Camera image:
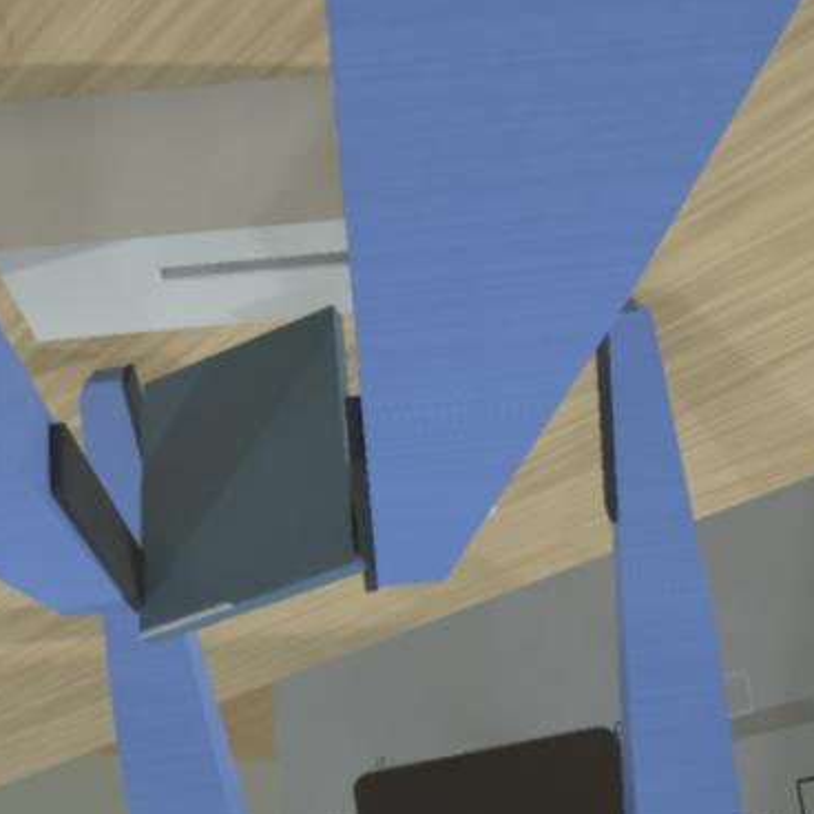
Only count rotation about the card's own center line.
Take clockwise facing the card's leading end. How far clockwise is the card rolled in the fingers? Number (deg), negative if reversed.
25
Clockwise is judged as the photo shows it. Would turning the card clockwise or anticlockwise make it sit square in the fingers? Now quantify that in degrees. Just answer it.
clockwise, 25°
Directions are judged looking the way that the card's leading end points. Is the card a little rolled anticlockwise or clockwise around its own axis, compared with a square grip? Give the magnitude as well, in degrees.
anticlockwise, 25°
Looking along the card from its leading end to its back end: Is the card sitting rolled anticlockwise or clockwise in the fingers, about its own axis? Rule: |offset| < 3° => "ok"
clockwise
